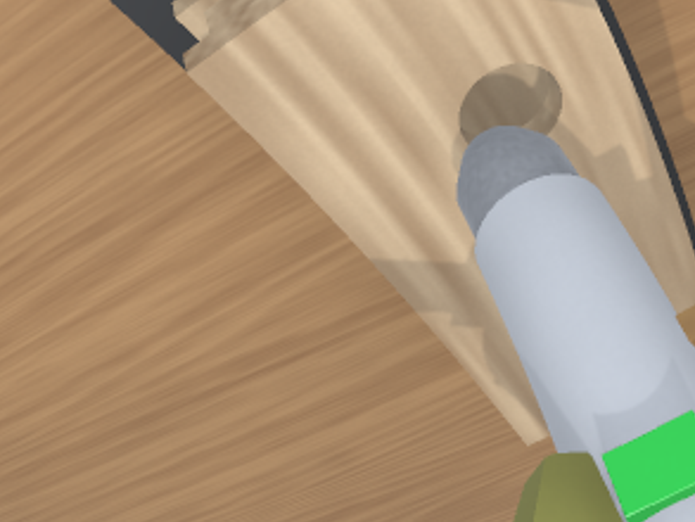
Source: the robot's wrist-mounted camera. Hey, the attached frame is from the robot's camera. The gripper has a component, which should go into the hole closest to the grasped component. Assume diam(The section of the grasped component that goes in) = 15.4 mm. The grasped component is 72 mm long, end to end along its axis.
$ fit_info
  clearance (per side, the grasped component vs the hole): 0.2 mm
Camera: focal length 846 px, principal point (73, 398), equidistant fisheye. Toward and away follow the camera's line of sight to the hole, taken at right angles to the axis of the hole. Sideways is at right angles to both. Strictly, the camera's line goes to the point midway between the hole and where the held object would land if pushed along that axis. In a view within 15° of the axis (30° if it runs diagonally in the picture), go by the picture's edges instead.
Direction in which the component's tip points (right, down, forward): [0.00, -0.77, 0.63]
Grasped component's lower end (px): (498, 159)
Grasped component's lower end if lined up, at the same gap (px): (535, 151)
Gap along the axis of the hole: 8.8 mm
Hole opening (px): (511, 111)
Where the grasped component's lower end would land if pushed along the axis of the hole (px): (476, 119)
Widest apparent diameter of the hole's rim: 109 px
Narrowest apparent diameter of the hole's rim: 86 px
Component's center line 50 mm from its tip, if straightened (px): (652, 502)

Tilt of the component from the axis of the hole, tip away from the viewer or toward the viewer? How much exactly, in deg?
Away, 2.1 degrees

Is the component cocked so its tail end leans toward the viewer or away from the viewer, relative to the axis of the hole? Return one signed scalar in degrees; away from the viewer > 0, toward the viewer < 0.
-2.1
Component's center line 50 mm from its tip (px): (666, 488)

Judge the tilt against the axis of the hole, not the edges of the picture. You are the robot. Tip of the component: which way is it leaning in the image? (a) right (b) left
b

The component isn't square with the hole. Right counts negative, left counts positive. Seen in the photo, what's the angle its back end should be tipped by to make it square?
2.0°
